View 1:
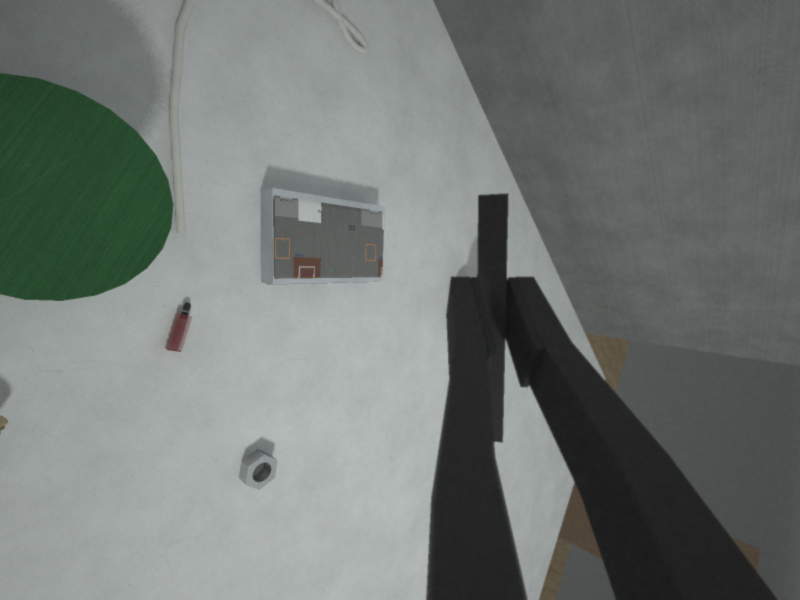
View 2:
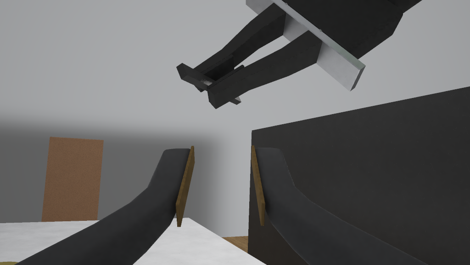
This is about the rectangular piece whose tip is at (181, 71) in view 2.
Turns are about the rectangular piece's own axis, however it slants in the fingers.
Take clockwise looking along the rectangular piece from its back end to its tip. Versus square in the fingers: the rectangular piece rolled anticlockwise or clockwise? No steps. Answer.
anticlockwise
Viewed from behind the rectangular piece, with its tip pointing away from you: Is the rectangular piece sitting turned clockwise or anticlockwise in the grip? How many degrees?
18 deg anticlockwise
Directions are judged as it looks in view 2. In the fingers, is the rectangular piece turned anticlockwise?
no
